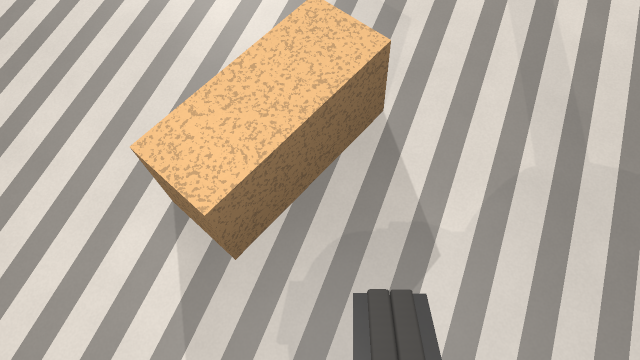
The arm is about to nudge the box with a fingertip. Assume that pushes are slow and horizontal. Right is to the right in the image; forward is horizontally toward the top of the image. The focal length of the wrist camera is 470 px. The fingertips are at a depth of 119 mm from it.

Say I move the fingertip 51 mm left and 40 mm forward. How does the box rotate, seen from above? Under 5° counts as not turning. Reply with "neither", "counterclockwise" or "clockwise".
clockwise
